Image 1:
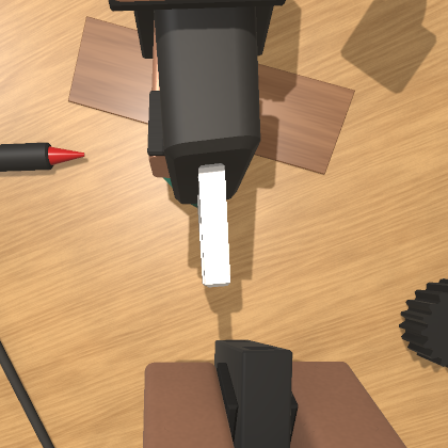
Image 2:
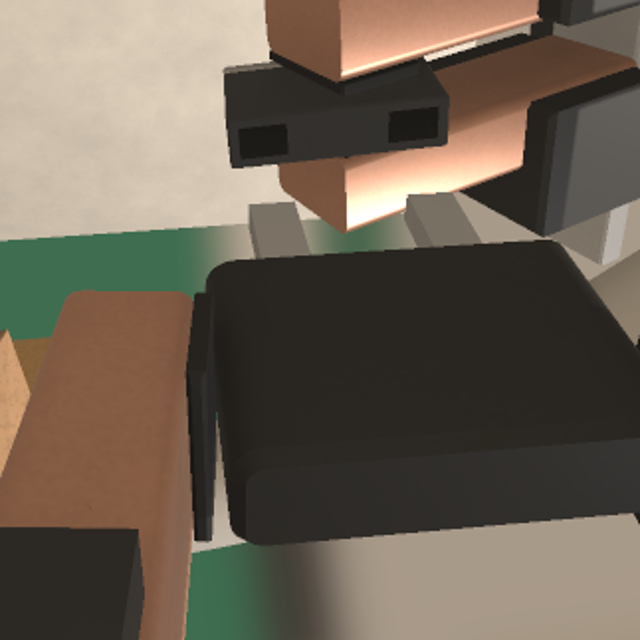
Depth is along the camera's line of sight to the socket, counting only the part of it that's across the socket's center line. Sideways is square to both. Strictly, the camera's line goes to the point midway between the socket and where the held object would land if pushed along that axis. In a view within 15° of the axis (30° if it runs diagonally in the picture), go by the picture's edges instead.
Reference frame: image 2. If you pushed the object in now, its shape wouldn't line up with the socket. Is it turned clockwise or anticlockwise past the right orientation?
It's turned clockwise past it.

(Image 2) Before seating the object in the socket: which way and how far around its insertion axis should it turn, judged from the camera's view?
counterclockwise 5.5°

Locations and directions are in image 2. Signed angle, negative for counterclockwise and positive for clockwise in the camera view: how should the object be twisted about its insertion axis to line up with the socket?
-5.5°

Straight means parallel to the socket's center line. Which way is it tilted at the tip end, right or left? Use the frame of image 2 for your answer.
left

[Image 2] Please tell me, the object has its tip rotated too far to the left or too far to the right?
Too far to the left.

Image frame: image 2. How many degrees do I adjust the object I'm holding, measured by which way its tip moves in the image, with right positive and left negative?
2.9°

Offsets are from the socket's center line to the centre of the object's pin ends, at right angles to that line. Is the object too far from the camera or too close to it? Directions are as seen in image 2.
Too far from the camera, by 6 mm.

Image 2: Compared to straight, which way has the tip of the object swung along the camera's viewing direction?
Toward the camera
